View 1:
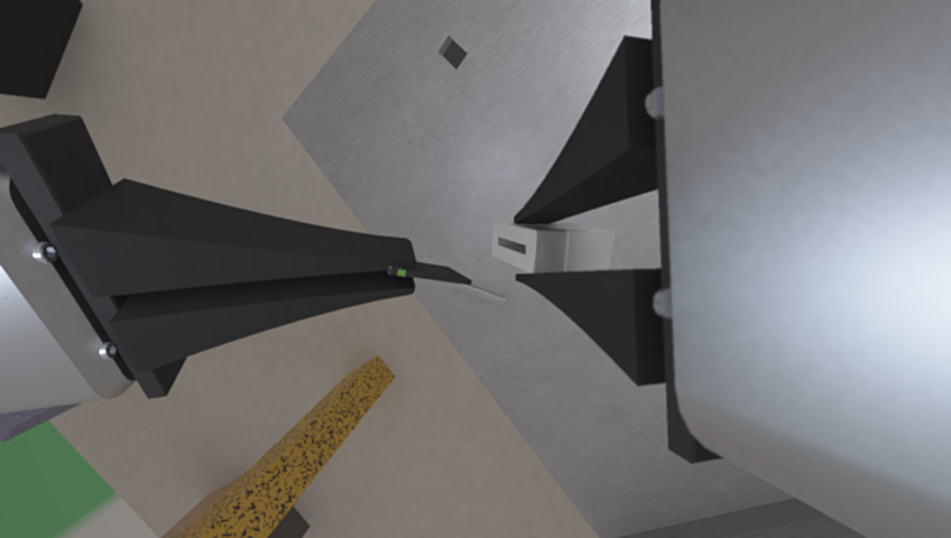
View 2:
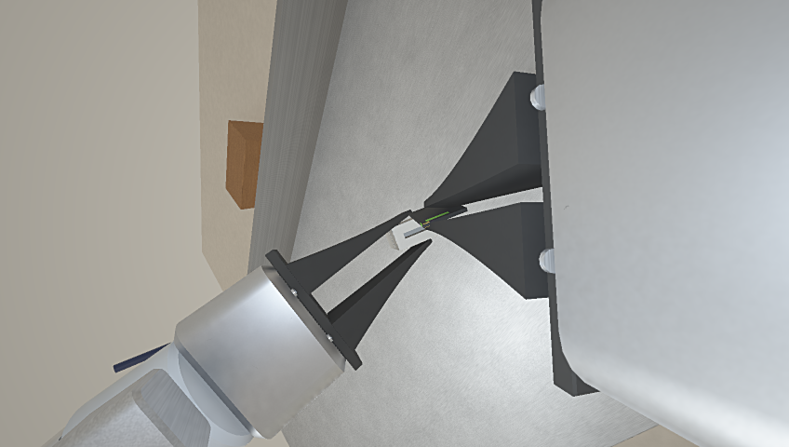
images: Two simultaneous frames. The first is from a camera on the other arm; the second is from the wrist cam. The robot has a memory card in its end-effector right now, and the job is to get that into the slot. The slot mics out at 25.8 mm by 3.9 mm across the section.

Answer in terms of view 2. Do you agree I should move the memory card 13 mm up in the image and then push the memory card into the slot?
Not yet. That move goes the wrong way. Swing the memory card's tail end 14° up in the image and 3° farther from the camera, pivoting on its leading end. Move the memory card 13 mm down in the image. Then push it straight in.
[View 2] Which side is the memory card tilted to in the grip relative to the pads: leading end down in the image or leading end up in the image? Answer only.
Up
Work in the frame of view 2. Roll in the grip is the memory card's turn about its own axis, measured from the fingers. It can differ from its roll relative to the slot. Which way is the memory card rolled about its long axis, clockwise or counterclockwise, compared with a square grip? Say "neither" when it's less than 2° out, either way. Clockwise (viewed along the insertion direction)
Counterclockwise
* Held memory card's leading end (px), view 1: (459, 275)
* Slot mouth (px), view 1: (510, 245)
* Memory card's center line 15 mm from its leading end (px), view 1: (425, 270)
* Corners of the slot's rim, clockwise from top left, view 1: (498, 236), (526, 245), (525, 255), (497, 245)
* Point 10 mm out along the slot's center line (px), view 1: (489, 245)
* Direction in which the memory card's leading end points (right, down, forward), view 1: [0.86, 0.14, 0.49]
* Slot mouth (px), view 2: (421, 229)
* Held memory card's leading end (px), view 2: (427, 207)
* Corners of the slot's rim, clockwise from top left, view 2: (403, 233), (436, 219), (438, 224), (405, 238)
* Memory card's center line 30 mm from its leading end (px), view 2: (444, 217)
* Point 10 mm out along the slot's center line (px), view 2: (425, 228)
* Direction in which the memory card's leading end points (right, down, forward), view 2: [-0.17, -0.21, 0.96]
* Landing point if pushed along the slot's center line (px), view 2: (417, 211)
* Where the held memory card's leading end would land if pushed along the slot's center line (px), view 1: (506, 272)
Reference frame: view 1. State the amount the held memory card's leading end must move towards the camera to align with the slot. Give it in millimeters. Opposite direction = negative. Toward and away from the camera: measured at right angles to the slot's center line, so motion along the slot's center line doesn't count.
5
